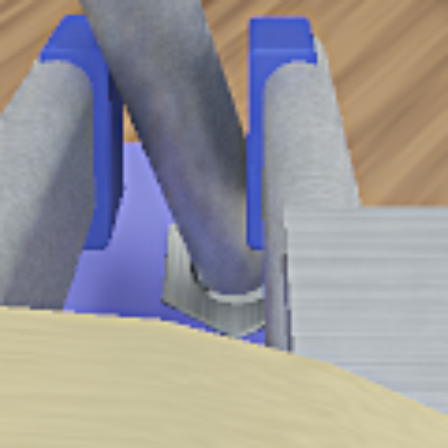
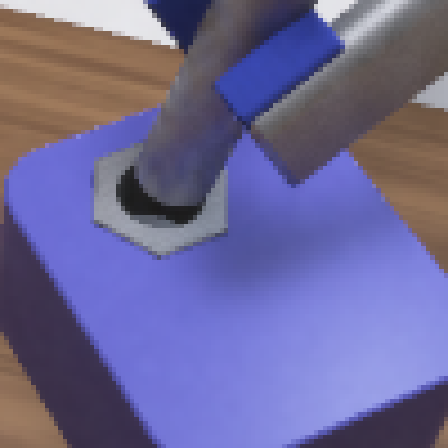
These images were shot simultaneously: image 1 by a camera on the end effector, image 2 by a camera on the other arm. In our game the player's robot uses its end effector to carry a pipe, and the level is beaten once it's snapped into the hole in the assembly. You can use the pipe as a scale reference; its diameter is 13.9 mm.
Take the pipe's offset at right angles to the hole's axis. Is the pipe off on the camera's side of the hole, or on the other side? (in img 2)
the other side
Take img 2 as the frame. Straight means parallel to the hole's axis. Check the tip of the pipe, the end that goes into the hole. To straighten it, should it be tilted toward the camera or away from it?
Toward the camera
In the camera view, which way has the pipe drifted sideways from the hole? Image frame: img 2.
To the right
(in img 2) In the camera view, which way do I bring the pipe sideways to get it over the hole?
To the left
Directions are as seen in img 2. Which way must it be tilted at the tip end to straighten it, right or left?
right
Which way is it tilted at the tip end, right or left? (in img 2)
left
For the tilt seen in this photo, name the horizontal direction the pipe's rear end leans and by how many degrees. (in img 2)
Right, 9.2°
